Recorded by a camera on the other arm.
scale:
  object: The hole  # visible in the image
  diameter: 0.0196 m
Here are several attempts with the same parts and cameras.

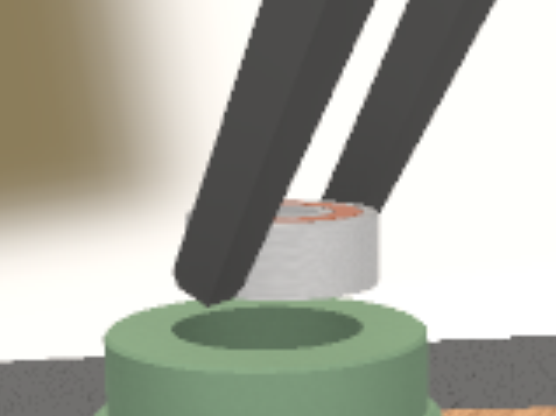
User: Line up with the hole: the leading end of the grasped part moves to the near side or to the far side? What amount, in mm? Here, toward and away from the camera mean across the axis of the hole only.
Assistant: Far side, 2 mm
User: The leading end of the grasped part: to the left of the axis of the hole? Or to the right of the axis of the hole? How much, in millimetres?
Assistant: Right, 2 mm
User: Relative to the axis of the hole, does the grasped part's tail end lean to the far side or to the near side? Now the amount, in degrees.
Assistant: 0 deg
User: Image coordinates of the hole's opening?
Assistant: (268, 326)

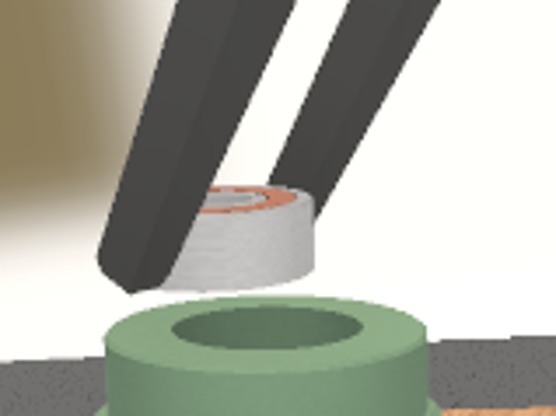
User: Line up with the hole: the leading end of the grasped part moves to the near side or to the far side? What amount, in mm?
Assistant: Far side, 2 mm
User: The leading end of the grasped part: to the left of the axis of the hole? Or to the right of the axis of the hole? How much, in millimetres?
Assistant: Left, 5 mm
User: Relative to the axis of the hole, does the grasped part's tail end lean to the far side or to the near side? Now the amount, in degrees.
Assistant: Near side, 2 deg
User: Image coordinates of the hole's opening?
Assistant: (268, 326)

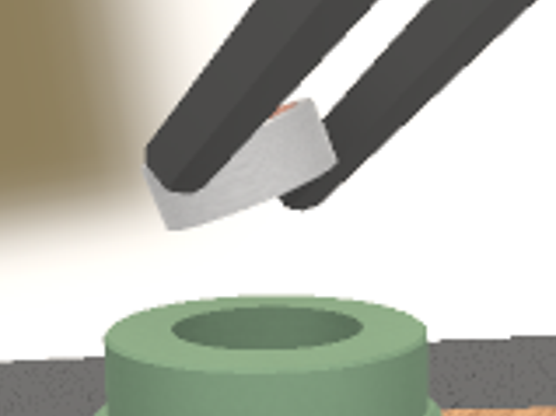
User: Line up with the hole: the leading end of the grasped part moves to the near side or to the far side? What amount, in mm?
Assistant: Near side, 5 mm
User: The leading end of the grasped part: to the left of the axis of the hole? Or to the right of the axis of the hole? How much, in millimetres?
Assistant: Left, 1 mm
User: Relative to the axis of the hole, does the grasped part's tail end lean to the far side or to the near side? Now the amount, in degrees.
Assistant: Near side, 1 deg
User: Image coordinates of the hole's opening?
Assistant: (268, 326)

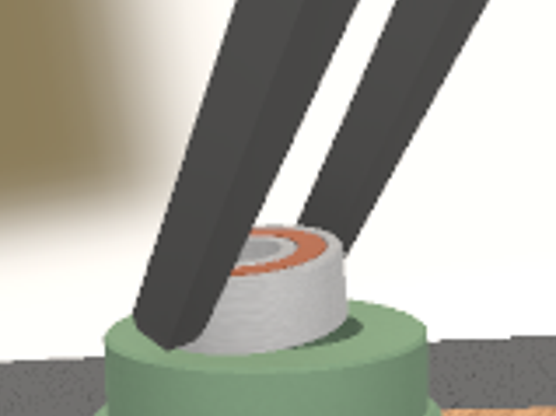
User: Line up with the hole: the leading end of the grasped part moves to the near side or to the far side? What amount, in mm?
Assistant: Far side, 3 mm
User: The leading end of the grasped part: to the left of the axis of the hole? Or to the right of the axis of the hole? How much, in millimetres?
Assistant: Left, 2 mm
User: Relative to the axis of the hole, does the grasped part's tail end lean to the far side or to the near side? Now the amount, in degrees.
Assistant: Near side, 7 deg
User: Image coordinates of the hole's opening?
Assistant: (268, 326)
